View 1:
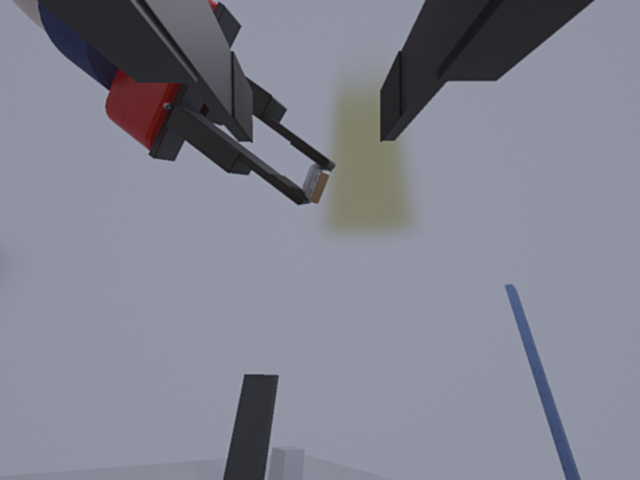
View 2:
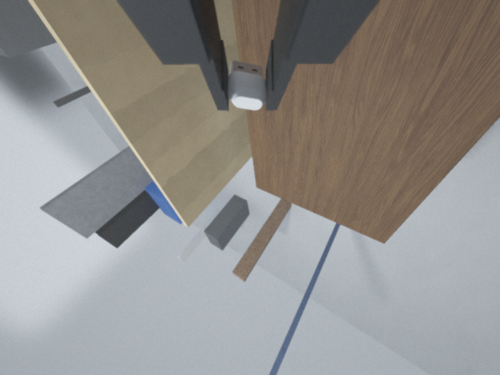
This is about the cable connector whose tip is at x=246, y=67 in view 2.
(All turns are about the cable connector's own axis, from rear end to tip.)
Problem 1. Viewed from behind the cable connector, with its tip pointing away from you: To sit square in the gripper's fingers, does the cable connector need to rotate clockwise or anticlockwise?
Anticlockwise
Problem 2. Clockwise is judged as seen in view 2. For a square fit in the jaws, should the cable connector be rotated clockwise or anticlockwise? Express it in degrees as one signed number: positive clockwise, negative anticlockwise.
-12.9
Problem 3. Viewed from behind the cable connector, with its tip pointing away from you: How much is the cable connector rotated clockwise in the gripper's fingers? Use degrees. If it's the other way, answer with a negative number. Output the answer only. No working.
+12.9
